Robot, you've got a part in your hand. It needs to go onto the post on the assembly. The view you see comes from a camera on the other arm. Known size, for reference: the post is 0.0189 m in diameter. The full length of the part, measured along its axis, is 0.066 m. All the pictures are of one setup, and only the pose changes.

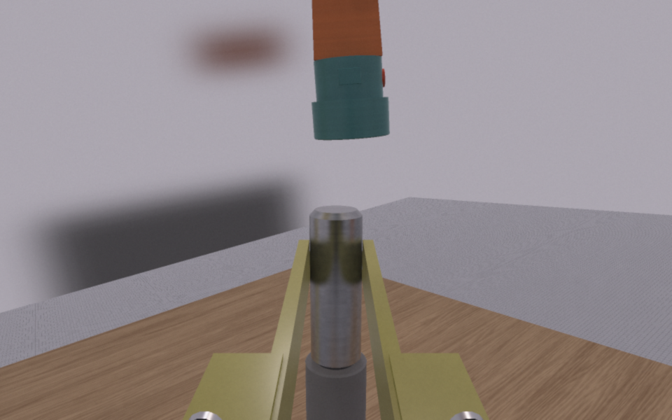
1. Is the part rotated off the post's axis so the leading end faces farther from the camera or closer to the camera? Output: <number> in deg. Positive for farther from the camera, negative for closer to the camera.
+3
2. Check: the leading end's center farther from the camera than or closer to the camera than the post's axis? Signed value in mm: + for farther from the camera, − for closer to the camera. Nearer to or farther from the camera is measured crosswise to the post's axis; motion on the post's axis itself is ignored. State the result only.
-3
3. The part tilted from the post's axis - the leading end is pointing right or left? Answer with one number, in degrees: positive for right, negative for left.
+4
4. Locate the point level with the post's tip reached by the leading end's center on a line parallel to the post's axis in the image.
(351, 210)
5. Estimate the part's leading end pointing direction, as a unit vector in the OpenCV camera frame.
[0.07, 0.97, 0.24]

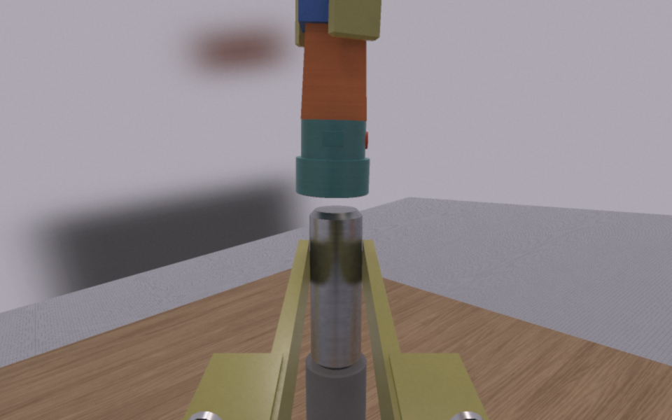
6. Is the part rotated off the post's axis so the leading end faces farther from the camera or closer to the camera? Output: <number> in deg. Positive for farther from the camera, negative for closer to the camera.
+1
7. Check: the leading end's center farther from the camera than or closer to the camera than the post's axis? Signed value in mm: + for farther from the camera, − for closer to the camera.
-2
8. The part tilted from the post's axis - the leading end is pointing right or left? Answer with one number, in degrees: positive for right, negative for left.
-1
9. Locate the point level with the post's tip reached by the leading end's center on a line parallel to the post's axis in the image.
(332, 210)
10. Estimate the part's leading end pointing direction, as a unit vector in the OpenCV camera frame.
[-0.02, 0.98, 0.19]

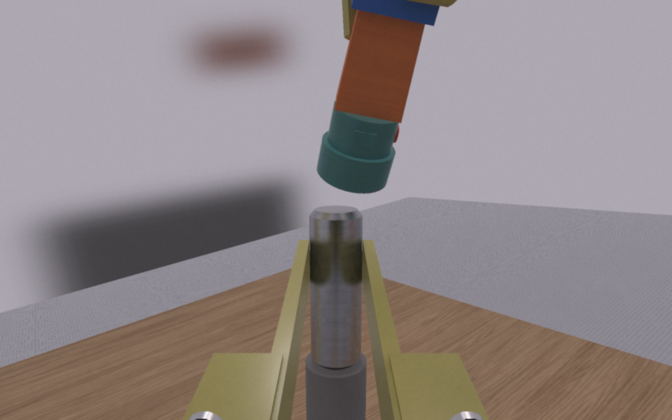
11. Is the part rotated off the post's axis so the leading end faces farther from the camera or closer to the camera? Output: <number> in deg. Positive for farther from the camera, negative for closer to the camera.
+23
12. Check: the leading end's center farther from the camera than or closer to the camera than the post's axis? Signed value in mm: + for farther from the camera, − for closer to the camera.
+2
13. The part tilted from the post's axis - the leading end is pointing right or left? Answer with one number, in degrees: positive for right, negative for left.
-11
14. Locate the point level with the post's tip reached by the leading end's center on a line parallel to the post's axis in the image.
(351, 208)
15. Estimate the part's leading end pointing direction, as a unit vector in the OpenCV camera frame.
[-0.19, 0.82, 0.55]

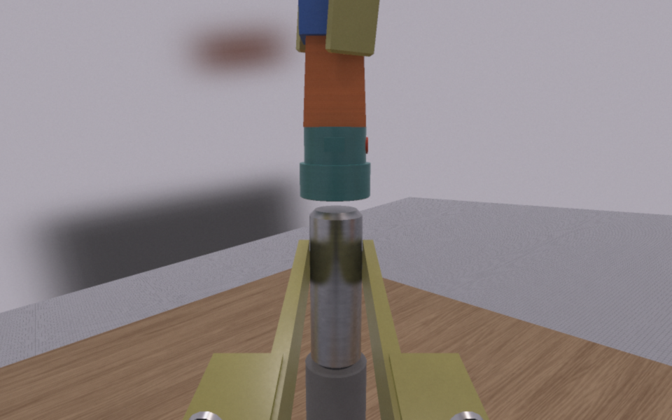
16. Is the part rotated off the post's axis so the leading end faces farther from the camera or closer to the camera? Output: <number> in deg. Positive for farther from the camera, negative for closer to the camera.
0
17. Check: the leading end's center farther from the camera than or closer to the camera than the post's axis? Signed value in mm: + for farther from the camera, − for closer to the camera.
+4
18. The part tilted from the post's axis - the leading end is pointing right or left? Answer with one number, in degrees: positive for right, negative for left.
0
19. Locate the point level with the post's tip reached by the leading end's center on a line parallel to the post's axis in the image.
(335, 207)
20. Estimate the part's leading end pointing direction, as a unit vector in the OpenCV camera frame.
[0.00, 0.98, 0.18]

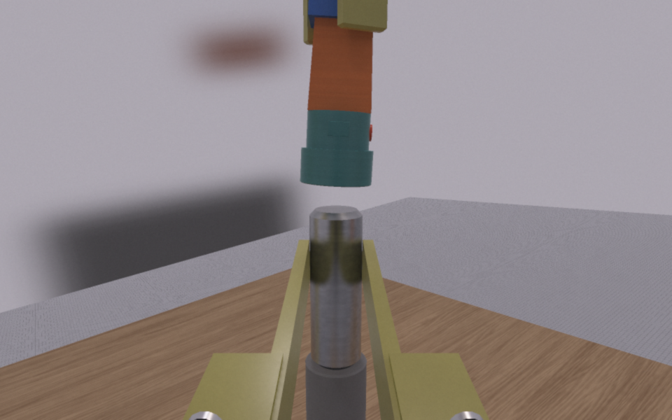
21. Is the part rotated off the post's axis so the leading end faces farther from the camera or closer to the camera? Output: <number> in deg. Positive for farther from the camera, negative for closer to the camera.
-1
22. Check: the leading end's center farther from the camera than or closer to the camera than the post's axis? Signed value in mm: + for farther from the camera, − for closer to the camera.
+2
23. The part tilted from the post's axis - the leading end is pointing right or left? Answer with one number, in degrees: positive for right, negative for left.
-3
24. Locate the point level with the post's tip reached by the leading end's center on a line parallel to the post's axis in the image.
(335, 208)
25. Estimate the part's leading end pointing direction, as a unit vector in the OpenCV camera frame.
[-0.05, 0.99, 0.16]

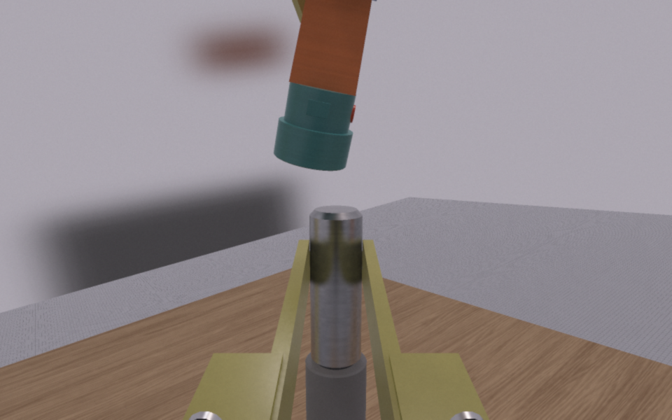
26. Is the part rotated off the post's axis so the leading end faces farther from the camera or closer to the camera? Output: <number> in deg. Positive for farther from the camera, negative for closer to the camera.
+10
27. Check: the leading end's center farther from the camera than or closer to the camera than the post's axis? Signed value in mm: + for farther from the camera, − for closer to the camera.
0
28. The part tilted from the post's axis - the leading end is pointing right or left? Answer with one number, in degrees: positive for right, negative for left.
-11
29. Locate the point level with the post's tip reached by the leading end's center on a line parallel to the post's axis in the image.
(310, 209)
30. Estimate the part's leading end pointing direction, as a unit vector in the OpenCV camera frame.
[-0.20, 0.92, 0.34]

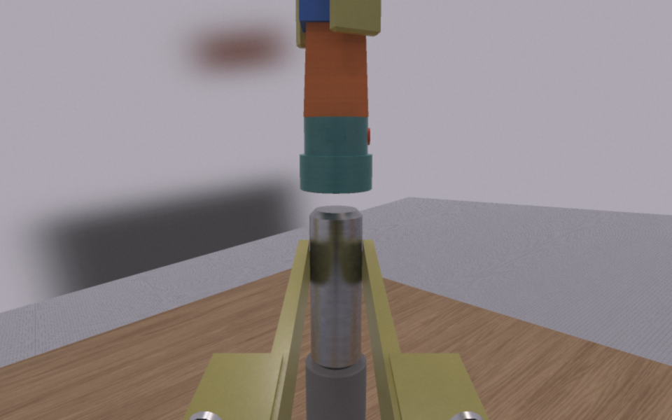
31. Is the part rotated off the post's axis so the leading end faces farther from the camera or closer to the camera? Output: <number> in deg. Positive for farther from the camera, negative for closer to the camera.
0
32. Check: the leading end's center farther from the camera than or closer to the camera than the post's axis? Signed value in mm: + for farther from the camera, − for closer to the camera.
0
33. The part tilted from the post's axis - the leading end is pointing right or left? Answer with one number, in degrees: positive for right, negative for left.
0
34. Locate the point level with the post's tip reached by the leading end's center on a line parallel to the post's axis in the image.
(336, 209)
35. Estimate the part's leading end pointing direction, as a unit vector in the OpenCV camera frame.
[0.00, 0.98, 0.18]

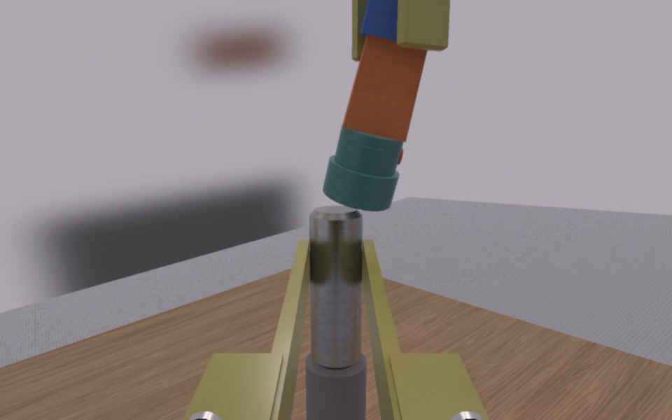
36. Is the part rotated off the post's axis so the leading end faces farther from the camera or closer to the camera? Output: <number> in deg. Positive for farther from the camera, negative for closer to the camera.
+10
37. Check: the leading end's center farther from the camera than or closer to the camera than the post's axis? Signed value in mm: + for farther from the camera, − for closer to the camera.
+4
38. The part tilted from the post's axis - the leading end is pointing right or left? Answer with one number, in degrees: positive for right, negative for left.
-13
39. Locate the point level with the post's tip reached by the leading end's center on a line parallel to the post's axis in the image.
(356, 207)
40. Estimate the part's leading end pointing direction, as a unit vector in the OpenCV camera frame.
[-0.22, 0.91, 0.35]
